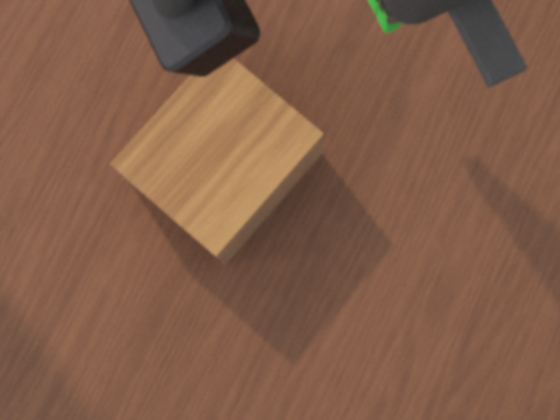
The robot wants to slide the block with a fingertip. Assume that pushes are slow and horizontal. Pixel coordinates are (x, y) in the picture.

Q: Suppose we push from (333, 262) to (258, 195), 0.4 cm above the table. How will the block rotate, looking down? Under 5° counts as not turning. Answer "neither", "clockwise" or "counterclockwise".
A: neither
